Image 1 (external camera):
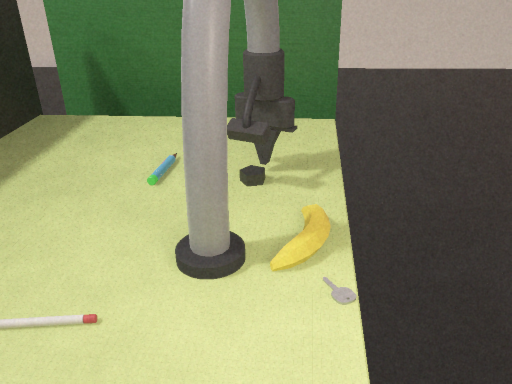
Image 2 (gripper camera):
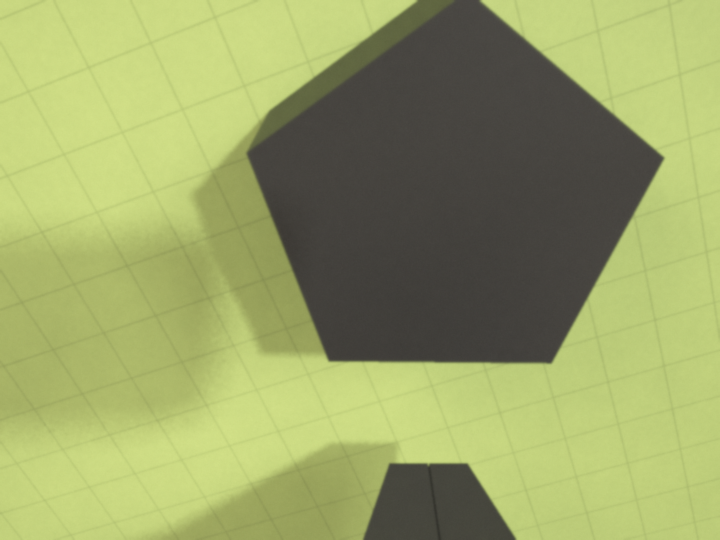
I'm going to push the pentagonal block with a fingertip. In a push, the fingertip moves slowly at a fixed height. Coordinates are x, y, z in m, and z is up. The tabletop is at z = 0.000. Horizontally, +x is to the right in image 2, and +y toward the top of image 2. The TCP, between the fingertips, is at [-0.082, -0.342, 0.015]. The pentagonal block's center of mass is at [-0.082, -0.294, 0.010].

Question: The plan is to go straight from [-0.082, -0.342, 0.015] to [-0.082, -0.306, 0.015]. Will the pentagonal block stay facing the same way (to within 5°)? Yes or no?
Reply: Yes
